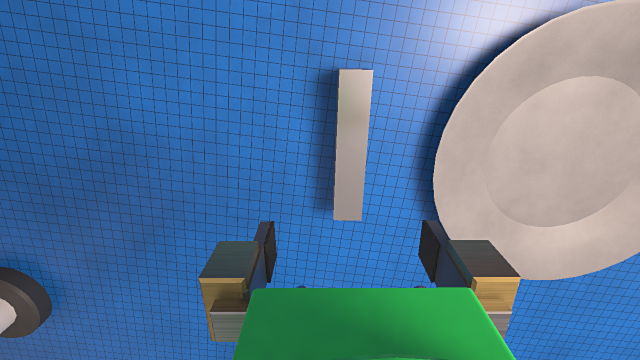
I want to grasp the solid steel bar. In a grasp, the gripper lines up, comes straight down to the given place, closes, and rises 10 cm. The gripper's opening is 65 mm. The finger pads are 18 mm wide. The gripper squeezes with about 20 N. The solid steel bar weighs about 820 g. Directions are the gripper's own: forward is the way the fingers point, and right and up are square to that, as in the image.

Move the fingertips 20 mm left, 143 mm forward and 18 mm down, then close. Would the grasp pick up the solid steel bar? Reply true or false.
false

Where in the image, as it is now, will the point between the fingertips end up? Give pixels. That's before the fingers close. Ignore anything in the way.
(313, 167)

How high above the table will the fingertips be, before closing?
17 mm
